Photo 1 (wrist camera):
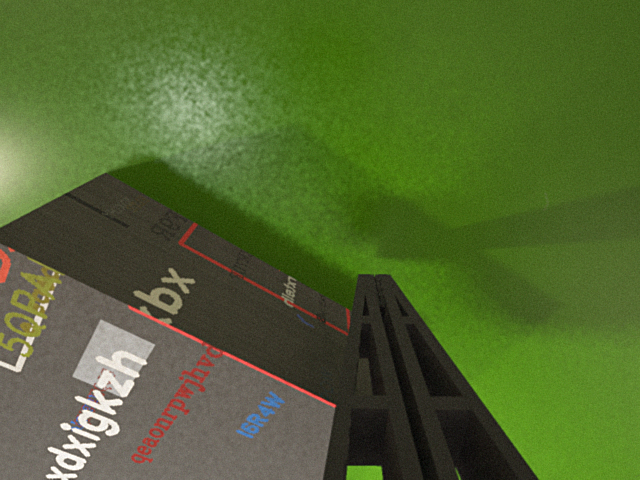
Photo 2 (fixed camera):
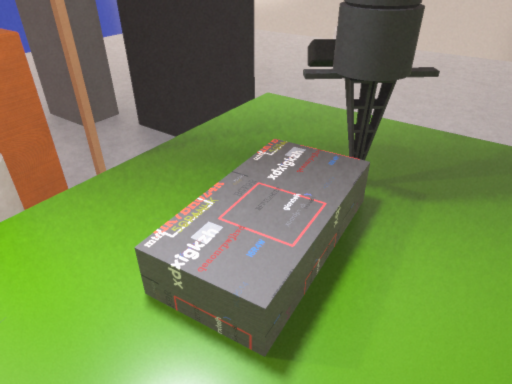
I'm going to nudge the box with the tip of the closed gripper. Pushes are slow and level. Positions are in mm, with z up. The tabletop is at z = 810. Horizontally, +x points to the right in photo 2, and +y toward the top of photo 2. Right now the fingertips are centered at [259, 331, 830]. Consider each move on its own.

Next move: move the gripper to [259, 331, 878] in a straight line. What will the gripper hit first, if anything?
Nothing

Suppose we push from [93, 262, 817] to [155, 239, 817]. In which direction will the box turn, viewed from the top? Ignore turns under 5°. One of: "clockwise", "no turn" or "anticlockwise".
no turn

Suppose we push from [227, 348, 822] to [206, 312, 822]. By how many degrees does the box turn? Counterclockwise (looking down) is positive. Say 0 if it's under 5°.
0
